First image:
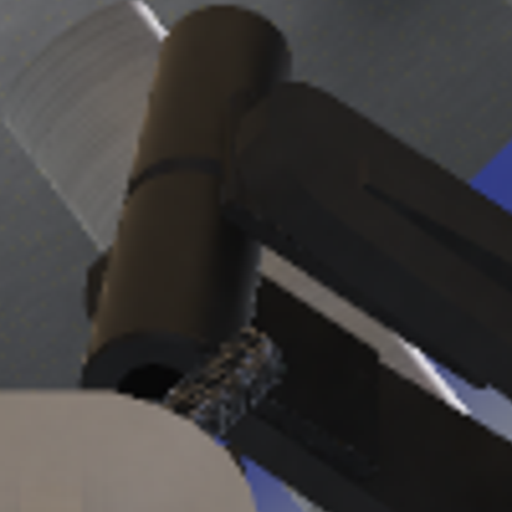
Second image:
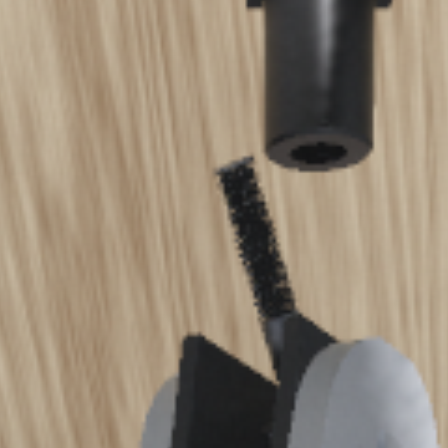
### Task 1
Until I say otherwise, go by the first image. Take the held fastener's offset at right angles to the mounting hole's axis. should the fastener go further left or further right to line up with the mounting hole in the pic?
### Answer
further left

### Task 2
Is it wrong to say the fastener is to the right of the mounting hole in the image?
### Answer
No

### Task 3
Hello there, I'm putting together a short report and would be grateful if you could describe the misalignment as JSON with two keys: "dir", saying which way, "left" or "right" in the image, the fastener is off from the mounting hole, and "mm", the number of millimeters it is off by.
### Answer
{"dir": "right", "mm": 5.6}

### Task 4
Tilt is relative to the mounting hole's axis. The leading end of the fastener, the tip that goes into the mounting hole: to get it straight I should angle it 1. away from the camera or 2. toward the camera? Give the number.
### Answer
1

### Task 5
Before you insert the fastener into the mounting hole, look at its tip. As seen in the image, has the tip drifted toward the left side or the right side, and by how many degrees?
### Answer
The right side, 29 degrees

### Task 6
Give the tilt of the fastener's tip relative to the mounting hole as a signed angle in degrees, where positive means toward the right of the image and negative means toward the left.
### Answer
+29°

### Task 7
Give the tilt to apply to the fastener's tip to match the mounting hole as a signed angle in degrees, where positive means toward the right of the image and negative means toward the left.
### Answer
-29°

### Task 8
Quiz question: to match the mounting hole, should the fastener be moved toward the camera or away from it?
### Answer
Away from it
